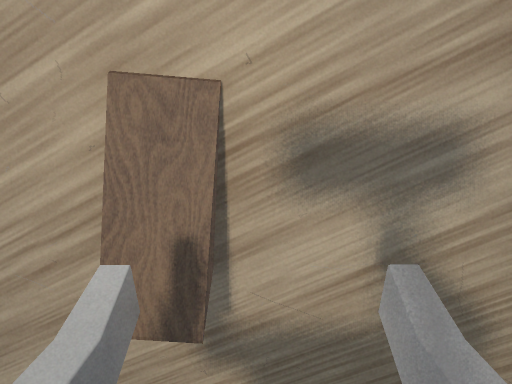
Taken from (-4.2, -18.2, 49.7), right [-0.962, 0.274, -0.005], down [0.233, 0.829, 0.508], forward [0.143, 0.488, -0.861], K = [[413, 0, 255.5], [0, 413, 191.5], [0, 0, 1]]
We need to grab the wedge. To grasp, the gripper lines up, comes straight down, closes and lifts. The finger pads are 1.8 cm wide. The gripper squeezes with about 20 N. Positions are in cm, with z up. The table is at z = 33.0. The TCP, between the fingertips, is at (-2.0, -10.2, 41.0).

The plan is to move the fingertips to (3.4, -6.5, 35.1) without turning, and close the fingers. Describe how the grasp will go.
It's held firmly, and lifts cleanly.

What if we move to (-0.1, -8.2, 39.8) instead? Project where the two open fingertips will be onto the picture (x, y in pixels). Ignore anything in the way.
(118, 316) and (324, 316)
